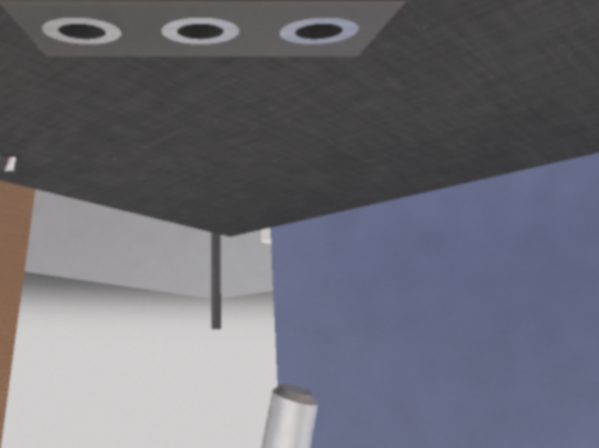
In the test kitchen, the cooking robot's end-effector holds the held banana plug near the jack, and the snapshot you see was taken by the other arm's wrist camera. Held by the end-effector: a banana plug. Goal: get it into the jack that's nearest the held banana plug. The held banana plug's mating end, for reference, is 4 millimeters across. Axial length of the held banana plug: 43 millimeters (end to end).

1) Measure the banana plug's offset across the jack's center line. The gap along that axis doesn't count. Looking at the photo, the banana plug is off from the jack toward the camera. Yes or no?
Yes

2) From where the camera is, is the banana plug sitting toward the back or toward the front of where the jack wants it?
front

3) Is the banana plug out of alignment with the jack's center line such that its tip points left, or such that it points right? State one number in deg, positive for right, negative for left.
13.1

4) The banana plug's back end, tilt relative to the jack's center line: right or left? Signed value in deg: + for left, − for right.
13.1

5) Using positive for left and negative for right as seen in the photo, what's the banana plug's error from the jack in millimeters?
+3 mm

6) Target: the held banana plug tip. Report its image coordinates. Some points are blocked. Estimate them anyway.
[296, 389]

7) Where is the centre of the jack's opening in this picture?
[318, 31]

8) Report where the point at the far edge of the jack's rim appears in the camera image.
[318, 38]

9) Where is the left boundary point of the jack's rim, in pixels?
[294, 32]

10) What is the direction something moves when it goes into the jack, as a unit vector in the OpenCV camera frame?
[0.00, -0.98, 0.20]

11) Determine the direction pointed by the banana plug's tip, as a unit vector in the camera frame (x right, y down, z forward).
[0.23, -0.96, 0.18]

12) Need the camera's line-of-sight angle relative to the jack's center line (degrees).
70.8

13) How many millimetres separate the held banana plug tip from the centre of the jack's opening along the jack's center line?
33 mm

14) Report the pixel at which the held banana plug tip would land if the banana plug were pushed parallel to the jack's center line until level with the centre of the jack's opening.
[285, 29]

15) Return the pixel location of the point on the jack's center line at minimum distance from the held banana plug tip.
[333, 388]
